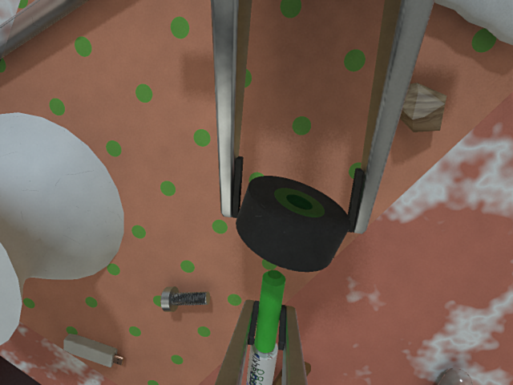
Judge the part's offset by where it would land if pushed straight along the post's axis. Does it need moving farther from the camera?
Yes.

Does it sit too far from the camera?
No.

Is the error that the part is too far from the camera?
No

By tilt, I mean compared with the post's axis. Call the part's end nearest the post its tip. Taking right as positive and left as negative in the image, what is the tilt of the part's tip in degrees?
-13°

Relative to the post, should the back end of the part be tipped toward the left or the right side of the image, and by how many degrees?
Toward the left side, 13 degrees

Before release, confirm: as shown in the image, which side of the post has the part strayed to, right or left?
Right

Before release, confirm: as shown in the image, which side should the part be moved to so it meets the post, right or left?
Left
